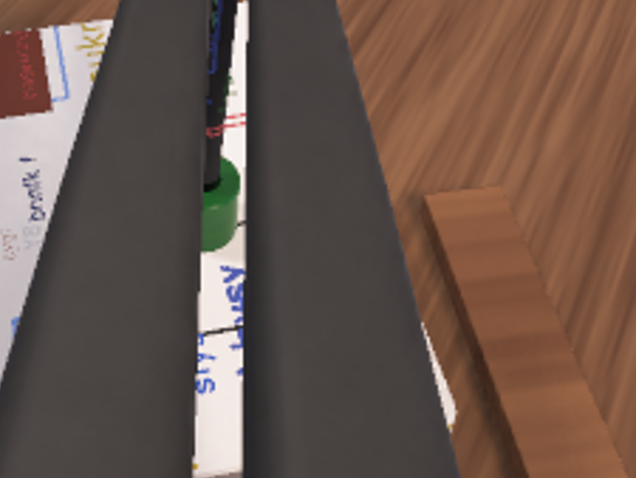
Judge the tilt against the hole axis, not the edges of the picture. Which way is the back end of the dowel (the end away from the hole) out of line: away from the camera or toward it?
Away from the camera
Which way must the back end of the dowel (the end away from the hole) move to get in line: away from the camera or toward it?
Toward it
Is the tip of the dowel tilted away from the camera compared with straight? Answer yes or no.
no
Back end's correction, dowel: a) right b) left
b
